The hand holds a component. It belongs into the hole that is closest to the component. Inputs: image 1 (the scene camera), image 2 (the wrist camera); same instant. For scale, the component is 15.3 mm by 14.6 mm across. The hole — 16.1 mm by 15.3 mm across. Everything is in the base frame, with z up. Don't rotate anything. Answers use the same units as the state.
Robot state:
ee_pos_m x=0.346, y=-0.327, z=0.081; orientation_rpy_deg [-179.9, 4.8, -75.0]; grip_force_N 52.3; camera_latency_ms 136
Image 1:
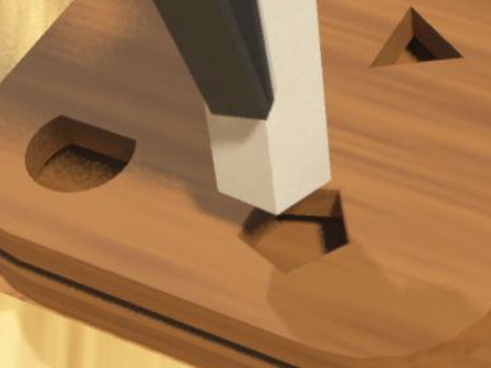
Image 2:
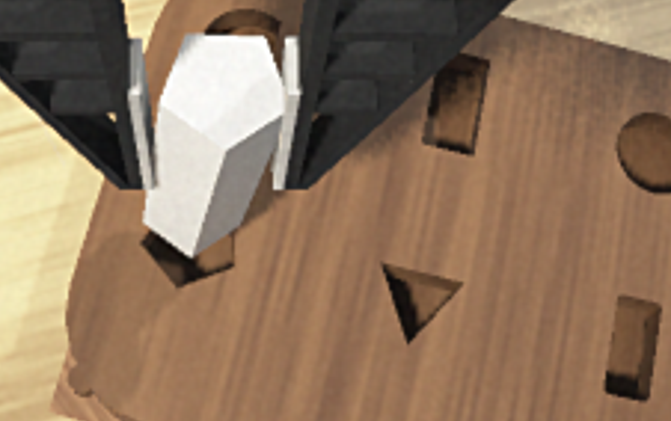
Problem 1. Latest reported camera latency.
136 ms
